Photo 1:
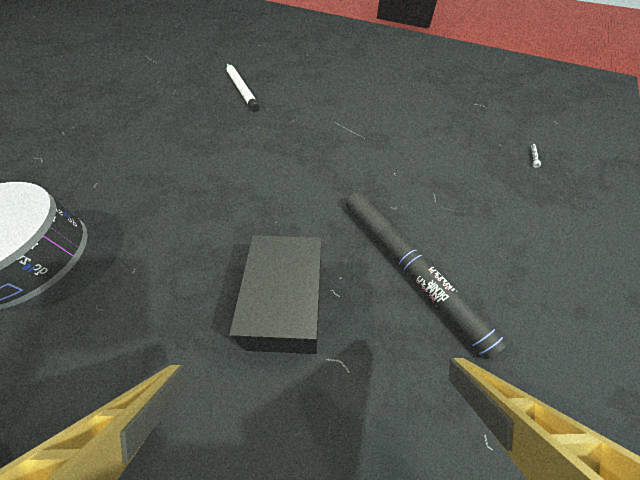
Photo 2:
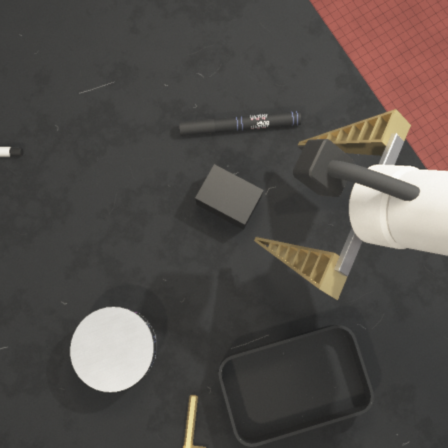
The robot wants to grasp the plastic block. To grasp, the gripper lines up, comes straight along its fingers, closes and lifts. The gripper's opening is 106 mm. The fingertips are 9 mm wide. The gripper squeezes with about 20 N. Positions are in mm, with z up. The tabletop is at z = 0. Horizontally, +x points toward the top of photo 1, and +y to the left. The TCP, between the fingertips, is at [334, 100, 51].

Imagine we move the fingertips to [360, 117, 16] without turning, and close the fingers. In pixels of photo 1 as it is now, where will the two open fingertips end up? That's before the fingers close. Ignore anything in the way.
[195, 334] and [381, 329]

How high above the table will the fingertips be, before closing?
16 mm

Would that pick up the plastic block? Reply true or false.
true

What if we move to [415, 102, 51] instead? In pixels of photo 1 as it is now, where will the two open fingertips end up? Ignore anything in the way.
[223, 219] and [406, 216]

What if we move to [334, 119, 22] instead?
[172, 384] and [387, 378]

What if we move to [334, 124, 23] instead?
[160, 384] and [376, 378]

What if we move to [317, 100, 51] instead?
[170, 429] and [462, 421]
